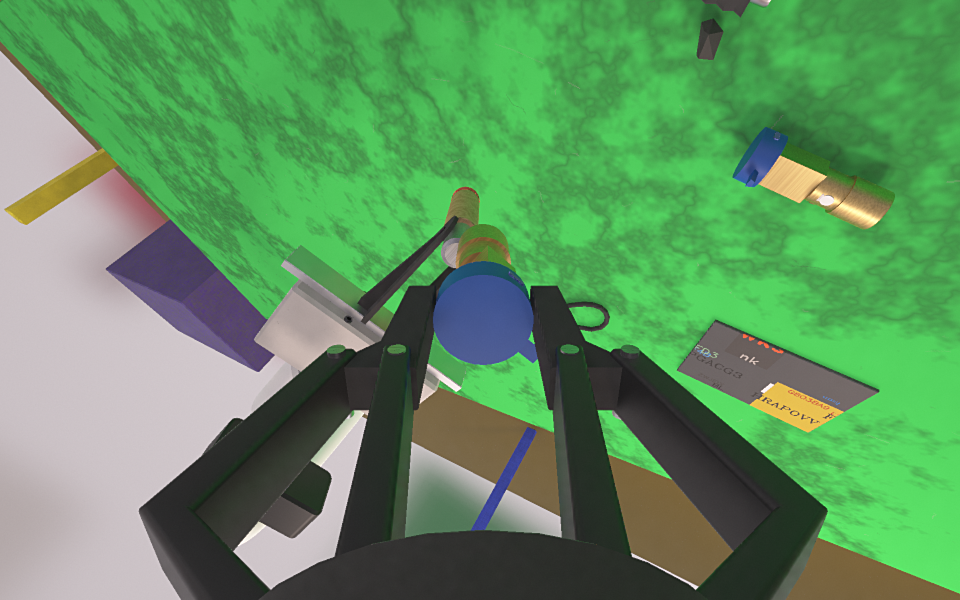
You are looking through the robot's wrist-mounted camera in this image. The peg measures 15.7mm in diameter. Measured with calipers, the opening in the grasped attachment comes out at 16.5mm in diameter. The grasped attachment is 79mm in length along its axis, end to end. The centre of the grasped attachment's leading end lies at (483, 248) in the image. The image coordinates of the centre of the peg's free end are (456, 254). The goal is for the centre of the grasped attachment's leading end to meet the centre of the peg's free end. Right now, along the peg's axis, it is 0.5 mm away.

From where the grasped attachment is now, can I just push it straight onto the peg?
No. Move the grasped attachment 13 mm left and 4 mm away from the camera. Then guide it straight on.
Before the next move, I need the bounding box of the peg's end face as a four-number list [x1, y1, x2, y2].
[444, 243, 468, 265]
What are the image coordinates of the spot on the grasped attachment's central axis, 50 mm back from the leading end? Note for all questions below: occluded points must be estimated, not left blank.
(483, 288)
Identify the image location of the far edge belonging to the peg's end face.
(455, 265)
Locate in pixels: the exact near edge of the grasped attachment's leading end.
(485, 223)
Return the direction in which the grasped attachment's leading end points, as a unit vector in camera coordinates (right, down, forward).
[0.00, -0.41, 0.91]
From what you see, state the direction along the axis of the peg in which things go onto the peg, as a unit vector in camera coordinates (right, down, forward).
[0.00, -0.41, 0.91]
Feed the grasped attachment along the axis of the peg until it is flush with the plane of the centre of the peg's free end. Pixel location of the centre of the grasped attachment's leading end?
(483, 248)
